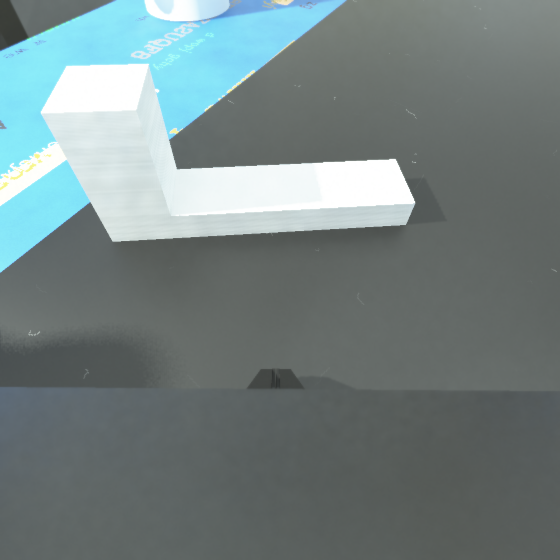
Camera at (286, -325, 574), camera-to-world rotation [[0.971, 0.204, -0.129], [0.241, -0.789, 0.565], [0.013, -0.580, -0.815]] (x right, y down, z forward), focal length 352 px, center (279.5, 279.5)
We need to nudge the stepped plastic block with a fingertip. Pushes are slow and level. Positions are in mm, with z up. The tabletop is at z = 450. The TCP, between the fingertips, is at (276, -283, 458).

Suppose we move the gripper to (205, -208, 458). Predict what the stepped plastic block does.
It slides, and turns clockwise by about 15° (seen from above).

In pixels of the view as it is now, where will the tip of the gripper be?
(172, 194)

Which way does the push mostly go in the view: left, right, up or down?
up
